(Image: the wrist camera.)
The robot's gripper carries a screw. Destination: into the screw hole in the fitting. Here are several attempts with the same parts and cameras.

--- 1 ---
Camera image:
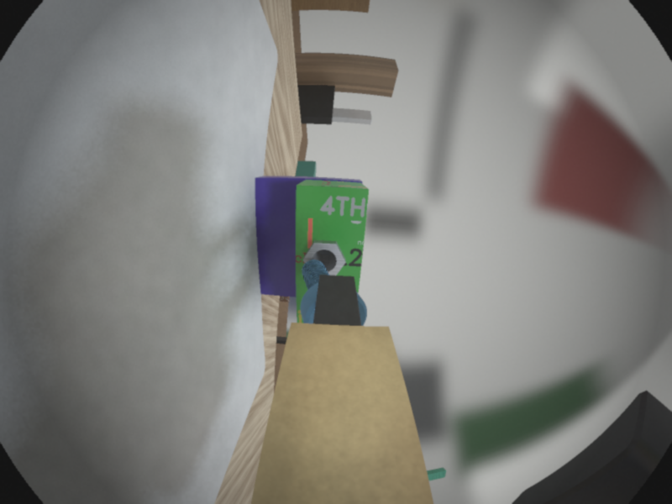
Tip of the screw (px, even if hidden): (313, 270)
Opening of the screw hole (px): (324, 261)
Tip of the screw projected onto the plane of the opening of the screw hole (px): (313, 267)

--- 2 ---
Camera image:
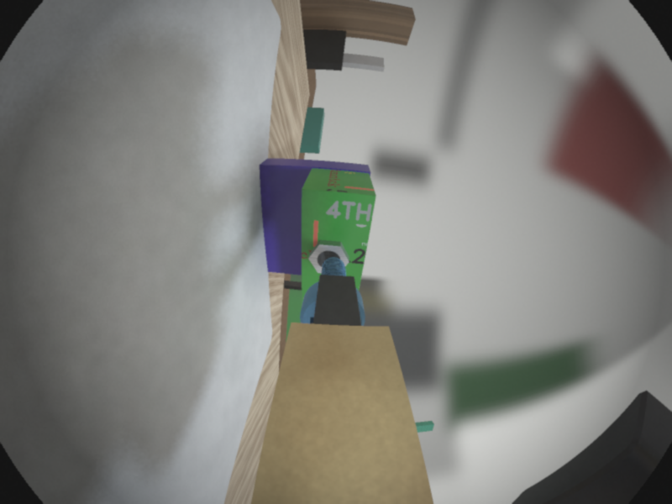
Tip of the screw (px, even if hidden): (333, 267)
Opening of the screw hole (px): (328, 260)
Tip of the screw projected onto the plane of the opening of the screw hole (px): (334, 258)

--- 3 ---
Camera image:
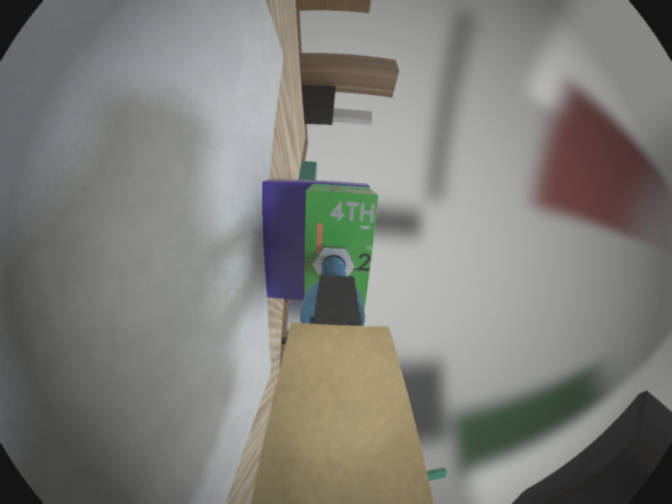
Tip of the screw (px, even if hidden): (333, 267)
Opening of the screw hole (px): (333, 266)
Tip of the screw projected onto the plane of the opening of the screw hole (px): (333, 266)

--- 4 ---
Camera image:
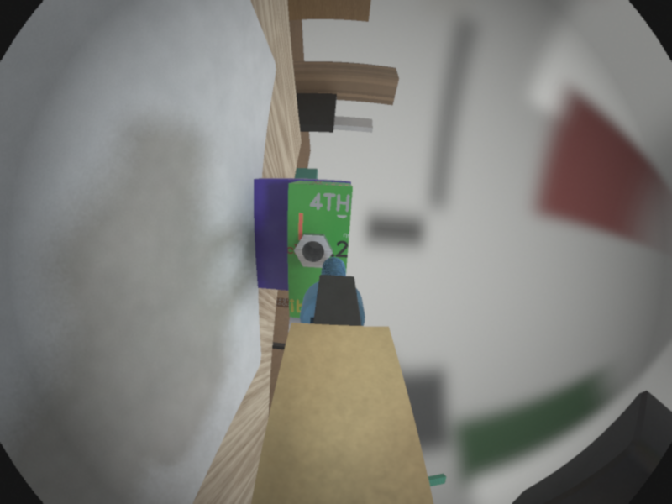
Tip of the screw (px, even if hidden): (333, 267)
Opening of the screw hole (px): (313, 251)
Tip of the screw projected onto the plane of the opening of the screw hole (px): (334, 257)

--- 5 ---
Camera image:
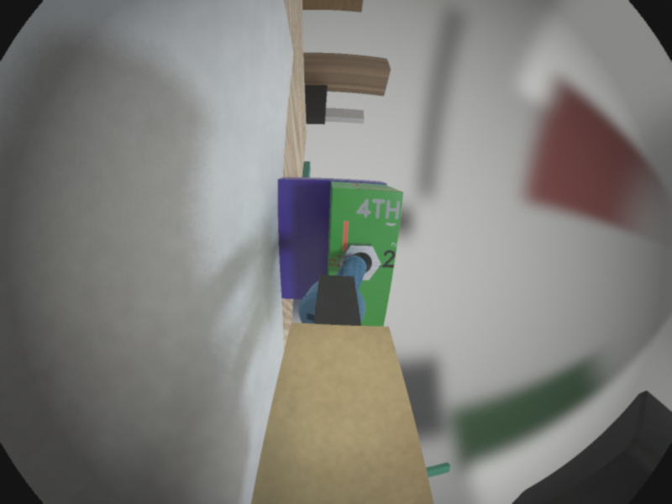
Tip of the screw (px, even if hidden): (355, 266)
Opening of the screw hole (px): (360, 263)
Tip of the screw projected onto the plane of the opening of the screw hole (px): (354, 264)
